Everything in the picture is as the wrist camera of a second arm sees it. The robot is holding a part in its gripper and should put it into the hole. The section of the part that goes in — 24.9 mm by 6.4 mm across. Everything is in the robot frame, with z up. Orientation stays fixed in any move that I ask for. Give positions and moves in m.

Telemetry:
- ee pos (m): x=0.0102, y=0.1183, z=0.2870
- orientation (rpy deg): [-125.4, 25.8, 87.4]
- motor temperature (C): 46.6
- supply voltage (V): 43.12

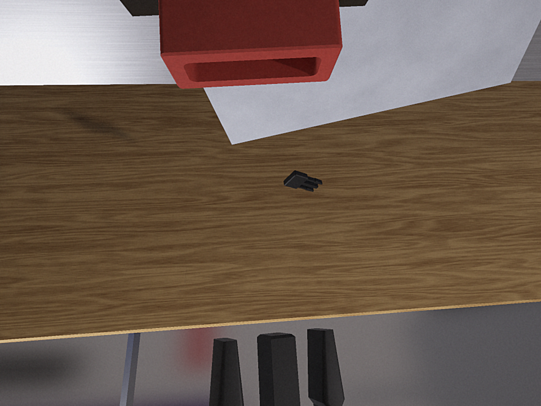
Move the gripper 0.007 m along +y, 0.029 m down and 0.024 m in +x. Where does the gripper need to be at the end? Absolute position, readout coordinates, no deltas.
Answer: x=0.0342, y=0.1253, z=0.2580
